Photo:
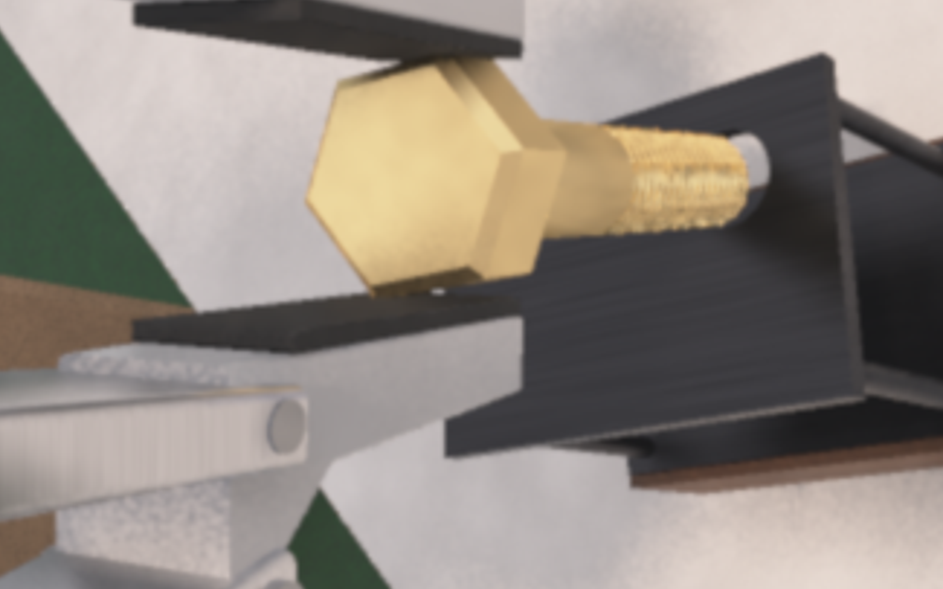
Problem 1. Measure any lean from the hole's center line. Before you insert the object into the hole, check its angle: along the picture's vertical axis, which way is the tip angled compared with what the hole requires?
Up
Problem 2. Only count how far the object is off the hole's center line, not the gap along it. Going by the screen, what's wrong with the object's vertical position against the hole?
It's low
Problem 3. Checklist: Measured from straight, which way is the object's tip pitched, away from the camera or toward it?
The tip is pitched 18° away from the camera.
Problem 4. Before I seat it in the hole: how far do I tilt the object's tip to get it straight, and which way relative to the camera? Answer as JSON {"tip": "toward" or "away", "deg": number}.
{"tip": "toward", "deg": 18}
